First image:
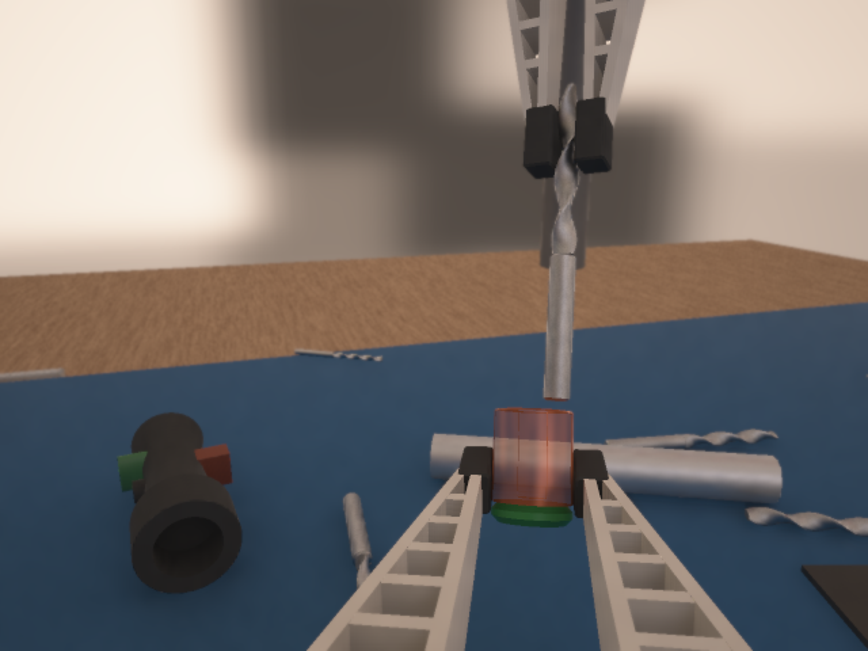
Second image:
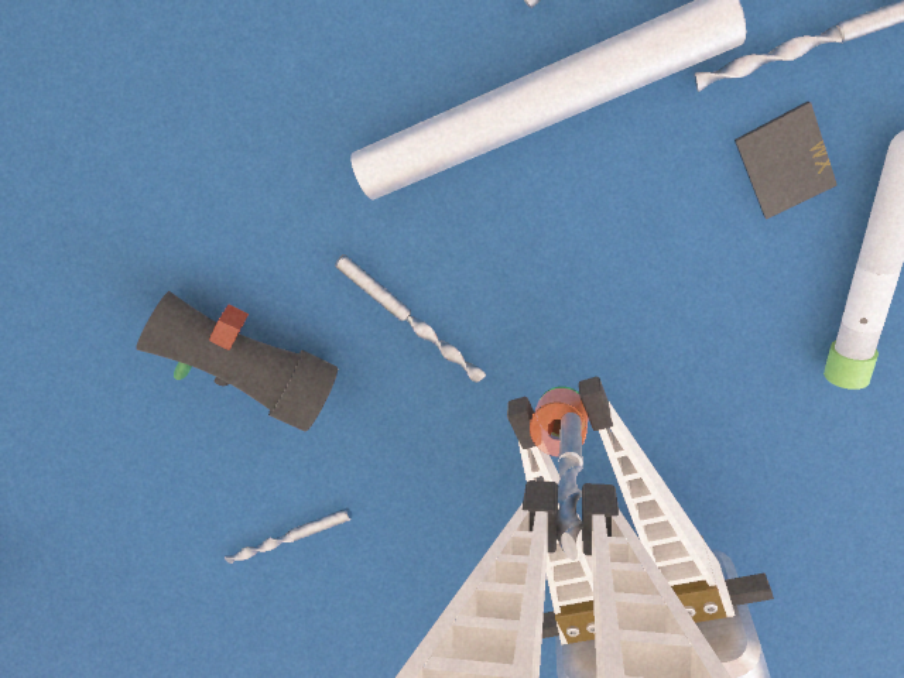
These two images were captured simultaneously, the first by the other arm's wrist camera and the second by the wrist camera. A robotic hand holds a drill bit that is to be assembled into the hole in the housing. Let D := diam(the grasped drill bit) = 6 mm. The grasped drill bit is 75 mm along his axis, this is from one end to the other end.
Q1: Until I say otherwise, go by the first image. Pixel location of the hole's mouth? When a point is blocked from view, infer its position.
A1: (533, 410)
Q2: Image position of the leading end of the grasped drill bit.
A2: (556, 400)
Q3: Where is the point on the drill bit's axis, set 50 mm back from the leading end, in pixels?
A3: (566, 189)
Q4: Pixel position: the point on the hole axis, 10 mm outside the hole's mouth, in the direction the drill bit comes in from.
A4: (534, 366)
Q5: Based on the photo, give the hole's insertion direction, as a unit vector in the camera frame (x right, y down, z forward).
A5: [-0.05, 0.98, -0.20]
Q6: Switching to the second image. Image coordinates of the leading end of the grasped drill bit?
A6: (570, 421)
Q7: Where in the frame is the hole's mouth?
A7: (557, 429)
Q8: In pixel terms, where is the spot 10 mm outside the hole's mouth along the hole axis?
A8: (555, 439)
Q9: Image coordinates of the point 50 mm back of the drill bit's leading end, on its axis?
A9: (570, 491)
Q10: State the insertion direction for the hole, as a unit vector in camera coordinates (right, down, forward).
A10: [0.23, -0.14, 0.96]
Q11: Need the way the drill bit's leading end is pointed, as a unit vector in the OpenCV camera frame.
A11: [0.17, -0.19, 0.97]
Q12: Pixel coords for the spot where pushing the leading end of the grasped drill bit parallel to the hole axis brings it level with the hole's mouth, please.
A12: (571, 419)
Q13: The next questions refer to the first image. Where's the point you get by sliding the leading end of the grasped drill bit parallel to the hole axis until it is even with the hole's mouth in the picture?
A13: (556, 412)
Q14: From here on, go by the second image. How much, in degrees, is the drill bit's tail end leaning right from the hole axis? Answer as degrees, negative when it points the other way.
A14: +4
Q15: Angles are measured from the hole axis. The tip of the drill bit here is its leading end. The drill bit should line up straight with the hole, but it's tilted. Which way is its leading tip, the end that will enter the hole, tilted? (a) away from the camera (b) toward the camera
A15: b
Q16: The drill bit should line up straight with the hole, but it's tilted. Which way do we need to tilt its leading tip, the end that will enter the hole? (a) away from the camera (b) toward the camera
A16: a
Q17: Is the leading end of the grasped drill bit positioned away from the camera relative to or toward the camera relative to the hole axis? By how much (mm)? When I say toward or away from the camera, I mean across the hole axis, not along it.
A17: toward, 4.4 mm
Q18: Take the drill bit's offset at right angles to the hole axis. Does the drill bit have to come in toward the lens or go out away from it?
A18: out
